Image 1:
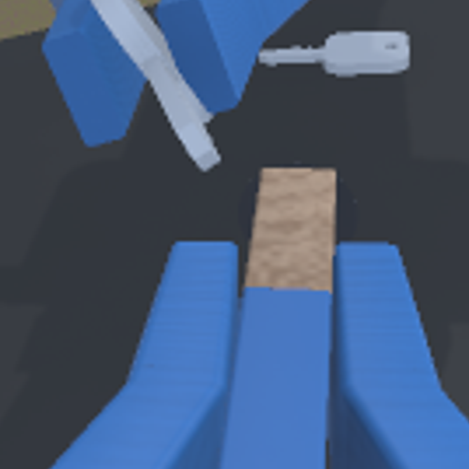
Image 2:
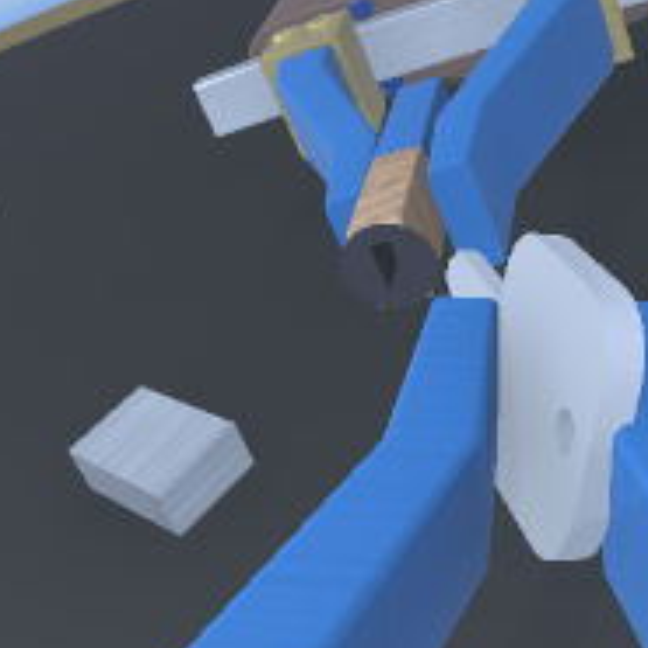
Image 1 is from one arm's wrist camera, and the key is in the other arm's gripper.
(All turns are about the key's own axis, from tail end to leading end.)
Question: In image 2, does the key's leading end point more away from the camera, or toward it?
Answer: Away
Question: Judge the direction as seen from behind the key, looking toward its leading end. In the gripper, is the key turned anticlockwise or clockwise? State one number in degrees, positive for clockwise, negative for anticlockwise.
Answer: 10
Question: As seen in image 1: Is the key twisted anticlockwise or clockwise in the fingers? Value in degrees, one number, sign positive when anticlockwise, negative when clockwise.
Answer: 10
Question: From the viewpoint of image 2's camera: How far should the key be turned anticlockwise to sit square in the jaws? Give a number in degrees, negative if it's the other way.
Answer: 10
